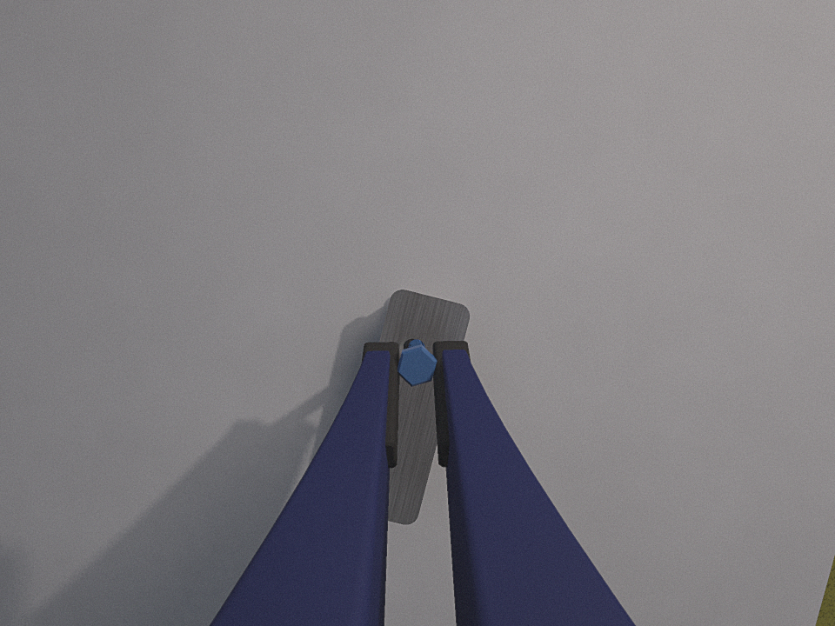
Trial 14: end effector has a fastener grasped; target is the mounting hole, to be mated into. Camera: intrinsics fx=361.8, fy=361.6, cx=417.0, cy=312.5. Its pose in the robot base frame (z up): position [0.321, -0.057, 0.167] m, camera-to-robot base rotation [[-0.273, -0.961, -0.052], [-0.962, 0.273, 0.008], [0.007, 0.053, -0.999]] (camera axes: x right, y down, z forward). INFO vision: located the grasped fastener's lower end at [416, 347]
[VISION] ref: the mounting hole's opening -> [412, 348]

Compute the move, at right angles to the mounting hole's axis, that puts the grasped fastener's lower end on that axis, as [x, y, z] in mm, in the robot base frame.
[-2.2, 2.2, 0.0]

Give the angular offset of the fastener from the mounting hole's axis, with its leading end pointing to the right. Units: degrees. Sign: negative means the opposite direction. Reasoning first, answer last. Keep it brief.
Leading end at [416, 347]
30 mm back along its center line: [416, 364]
If it were straight, that would be at [416, 364]
The difference has a component of 0.2 px to the left
At about 3.75 px/mm, that's 0.2 / 3.75 = 0.1 mm
Its tail end leans asin(0.1 / 30) = 0° that way
Answer: 0

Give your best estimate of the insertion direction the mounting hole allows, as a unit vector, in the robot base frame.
[0.00, 0.00, -1.00]

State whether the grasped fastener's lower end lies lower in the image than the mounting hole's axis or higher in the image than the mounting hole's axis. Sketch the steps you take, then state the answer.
Leading end at [416, 347], mounting hole at [412, 348]
Gap along the axis ≈ 15.6 mm
Pushed straight in, it lands at [416, 341]
Its miss has a component of 6.8 px toward the top of the picture
Scale that way ≈ 2.53 px/mm
Offset = 6.8 / 2.53 = 2.7 mm
Answer: higher

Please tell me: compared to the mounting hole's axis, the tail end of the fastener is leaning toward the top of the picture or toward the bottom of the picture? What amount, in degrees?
0 degrees

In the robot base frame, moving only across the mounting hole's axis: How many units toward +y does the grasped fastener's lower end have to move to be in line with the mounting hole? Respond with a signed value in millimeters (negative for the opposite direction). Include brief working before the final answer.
Move to the right ≈ -1.6 mm, along [-0.27, -0.96, 0.00]
Move toward the bottom of the picture ≈ 2.7 mm, along [-0.96, 0.27, 0.00]
y: -1.6 × -0.96 + 2.7 × 0.27 = 2.3 mm
Answer: +2.3

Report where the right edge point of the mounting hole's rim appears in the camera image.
[421, 348]

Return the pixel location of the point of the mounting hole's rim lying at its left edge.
[402, 348]

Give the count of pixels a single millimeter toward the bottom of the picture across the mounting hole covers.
2.5

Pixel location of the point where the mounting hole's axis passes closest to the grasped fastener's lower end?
[412, 355]

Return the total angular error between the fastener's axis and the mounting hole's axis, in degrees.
0
